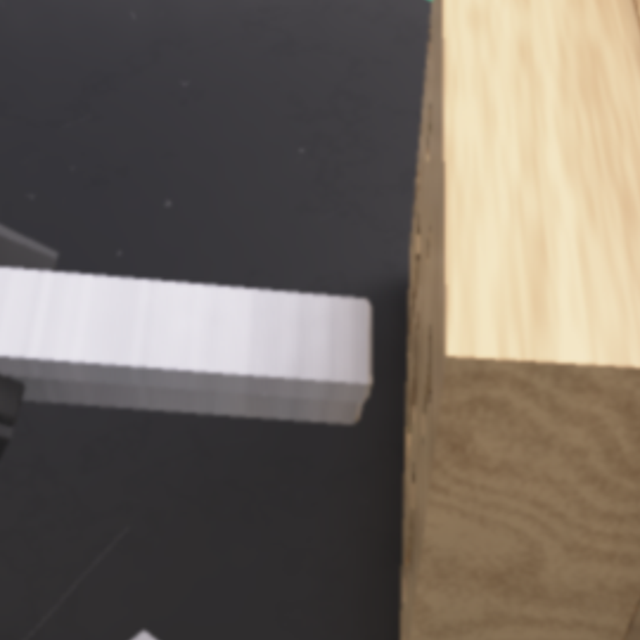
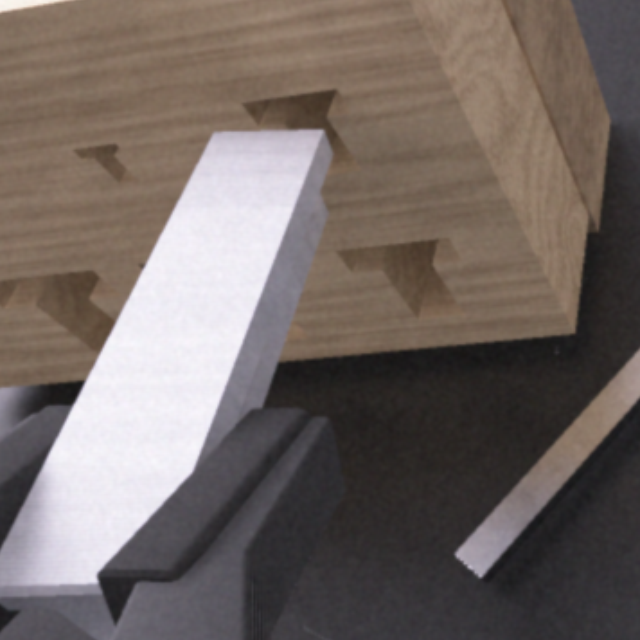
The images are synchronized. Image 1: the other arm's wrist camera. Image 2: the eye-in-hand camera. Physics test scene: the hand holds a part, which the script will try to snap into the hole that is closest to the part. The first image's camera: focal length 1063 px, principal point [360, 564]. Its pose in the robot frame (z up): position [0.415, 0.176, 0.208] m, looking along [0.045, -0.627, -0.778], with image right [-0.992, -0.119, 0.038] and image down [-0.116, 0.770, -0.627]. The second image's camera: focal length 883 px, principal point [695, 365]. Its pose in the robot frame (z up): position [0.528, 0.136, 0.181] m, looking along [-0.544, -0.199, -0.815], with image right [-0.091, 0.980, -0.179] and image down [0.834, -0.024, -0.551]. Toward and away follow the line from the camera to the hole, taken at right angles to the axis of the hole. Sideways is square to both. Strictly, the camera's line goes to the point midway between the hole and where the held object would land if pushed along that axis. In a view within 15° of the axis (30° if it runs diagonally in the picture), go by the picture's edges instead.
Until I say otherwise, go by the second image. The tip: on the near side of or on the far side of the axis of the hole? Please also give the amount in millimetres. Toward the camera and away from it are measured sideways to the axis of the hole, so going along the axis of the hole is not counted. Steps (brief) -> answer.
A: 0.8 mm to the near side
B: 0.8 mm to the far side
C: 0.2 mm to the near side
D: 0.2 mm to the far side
The second image: tip at [289, 171], hole at [316, 136]
The first image: tip at [365, 375], hole at [427, 390]
Let g be the gap along the axis, d the offset away from the second image's camera, and s the offset to the right in the second image
s ≈ -1.9 mm
In the second image it looks 7.1 mm out along the axis: 0.73 g + 0.68 d + 0.01 s = 7.1
In the first image it looks 10.5 mm out along the axis: 1.0 g + 0.05 d = 10.5
Solving: g = 10.5 mm, d = -0.8 mm
So: A

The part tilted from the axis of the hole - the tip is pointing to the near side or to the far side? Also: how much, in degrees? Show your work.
If it were straight, the part would be seen about 49° from end-on
It's seen about 43° from end-on
Its rear end leans 49 - 43 = 6° to the near side, so its tip points to the far side
So: 6° to the far side

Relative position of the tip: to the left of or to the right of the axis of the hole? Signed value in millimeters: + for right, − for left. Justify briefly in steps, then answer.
Tip at [289, 171], hole at [316, 136]
Gap along the axis ≈ 10.5 mm
Pushed straight in, it lands at [306, 128]
Its miss has a component of 12.1 px left
Scale that way ≈ 6.36 px/mm
Offset = 12.1 / 6.36 = 1.9 mm
So: -1.9

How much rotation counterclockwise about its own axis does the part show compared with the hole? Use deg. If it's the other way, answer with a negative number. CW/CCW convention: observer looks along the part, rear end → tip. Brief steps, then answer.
Across its tip, its midline runs from [242, 172] to [337, 170]
Matched to the hole, that would run from [246, 179] to [333, 163]
So it's rolled about 10° clockwise
So: -10
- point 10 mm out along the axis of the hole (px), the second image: [301, 176]
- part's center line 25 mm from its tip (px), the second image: [247, 277]
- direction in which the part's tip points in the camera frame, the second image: [-0.03, -0.77, 0.63]
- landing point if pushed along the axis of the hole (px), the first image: [428, 378]

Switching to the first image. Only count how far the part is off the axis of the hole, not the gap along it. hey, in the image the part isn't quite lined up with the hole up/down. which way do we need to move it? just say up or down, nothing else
down

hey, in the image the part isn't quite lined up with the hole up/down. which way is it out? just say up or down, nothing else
up
